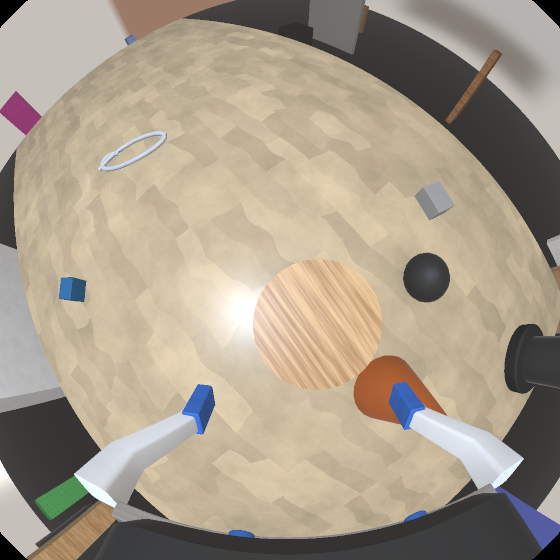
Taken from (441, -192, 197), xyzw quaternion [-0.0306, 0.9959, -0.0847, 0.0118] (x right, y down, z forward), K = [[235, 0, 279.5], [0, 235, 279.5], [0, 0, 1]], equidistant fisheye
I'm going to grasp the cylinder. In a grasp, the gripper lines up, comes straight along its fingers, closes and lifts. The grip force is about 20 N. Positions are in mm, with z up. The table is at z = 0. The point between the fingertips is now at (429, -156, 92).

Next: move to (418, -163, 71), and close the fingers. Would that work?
No.
